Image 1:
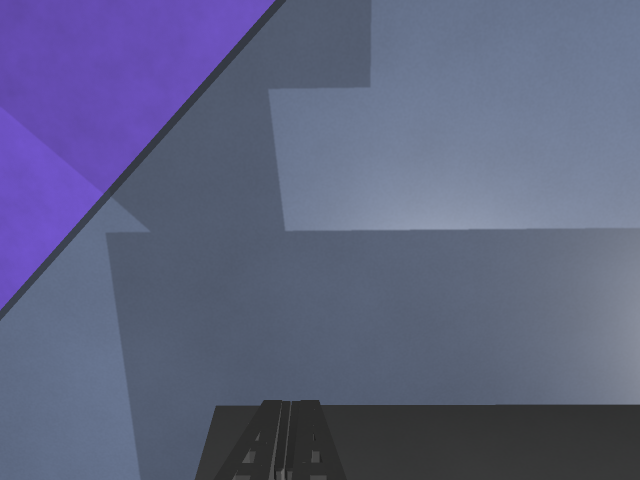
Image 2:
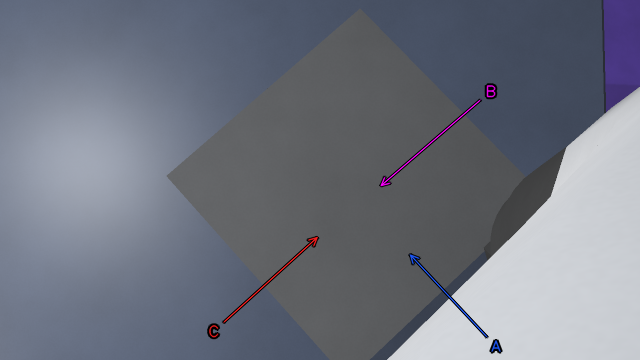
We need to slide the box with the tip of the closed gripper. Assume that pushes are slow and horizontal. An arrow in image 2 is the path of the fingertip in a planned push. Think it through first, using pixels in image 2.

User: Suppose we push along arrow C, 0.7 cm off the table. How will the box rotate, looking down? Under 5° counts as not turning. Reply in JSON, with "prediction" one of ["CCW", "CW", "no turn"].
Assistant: Center of mass: [351, 200]
Path: [223, 322] to [316, 237]
Looking along the push, its line passes 0.1 cm left of the center of mass.
That leaves almost no lever to turn it.
Answer: {"prediction": "no turn"}
